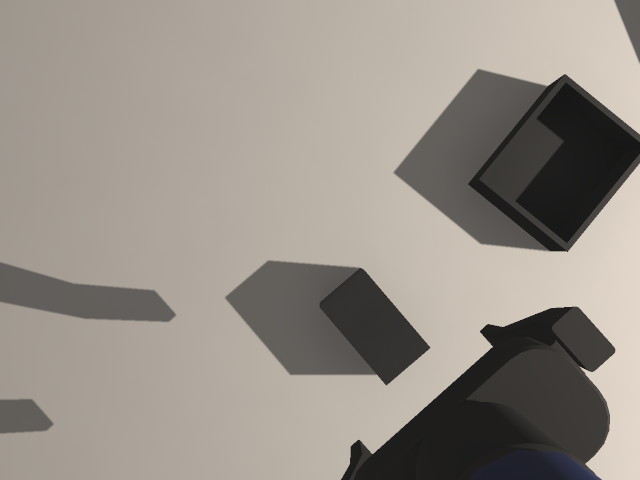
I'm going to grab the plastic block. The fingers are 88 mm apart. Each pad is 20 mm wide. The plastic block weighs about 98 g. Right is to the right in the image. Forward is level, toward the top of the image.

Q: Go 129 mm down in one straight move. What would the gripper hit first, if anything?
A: The table
